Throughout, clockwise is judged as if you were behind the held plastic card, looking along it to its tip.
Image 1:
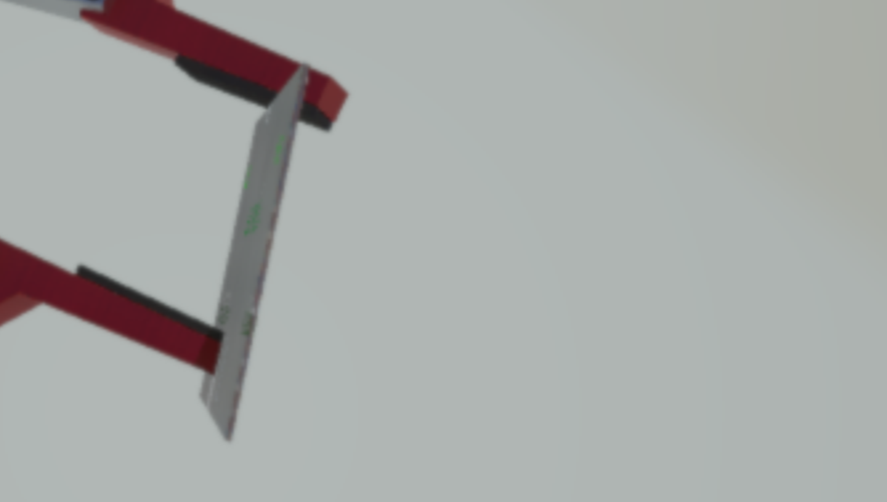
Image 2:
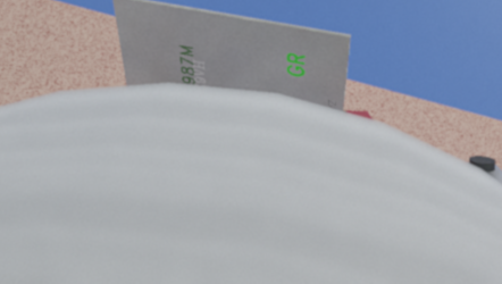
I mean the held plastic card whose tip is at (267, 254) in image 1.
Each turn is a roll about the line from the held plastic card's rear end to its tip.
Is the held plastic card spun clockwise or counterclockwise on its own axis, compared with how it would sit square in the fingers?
clockwise
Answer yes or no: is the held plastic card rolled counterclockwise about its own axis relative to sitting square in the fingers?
no
